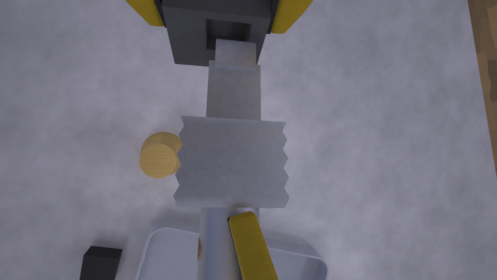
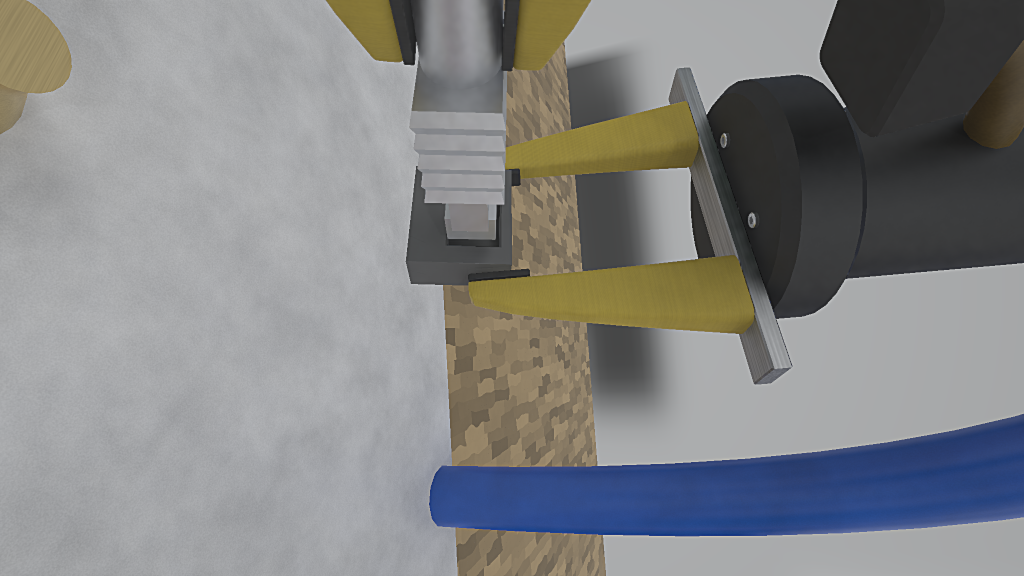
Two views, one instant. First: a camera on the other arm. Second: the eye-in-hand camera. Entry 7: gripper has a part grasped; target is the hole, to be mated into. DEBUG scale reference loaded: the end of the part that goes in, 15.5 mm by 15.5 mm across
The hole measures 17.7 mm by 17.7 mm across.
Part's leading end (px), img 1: (234,52)
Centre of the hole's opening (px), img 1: (227,38)
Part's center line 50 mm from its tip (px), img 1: (231,171)
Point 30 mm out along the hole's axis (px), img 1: (225,102)
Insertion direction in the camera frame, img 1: [0.00, -0.95, 0.31]
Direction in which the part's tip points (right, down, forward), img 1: [0.01, -0.96, 0.28]
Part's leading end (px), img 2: (472,220)
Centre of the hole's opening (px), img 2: (474,223)
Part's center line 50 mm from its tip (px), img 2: (464,102)
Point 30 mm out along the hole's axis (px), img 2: (474,165)
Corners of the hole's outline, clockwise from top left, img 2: (449,201), (500,203), (499,246), (447,244)
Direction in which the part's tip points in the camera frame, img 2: [-0.03, 0.46, 0.88]
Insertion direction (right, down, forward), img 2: [-0.07, 0.46, 0.88]
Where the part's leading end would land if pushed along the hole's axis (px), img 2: (472,231)
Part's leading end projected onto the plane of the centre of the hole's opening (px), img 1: (234,39)
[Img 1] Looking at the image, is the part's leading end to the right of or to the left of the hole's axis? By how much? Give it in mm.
Right, 3.2 mm
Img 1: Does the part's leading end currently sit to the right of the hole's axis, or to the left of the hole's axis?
Right
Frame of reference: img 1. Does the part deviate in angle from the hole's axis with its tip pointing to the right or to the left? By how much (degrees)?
0°
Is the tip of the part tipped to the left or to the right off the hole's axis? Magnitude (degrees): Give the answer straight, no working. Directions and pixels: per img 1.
0°
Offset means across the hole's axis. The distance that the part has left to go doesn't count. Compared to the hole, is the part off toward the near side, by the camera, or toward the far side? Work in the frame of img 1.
Toward the far side, 0.6 mm.
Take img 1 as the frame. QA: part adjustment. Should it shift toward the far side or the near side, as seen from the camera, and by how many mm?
Near side, 0.6 mm
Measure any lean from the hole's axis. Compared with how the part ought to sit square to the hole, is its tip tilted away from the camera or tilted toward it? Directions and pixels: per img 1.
Toward it
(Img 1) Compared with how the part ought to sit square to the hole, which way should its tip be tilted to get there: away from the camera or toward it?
Away from the camera
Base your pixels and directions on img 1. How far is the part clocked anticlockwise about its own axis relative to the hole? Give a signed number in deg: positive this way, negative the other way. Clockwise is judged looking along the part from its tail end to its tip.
-1
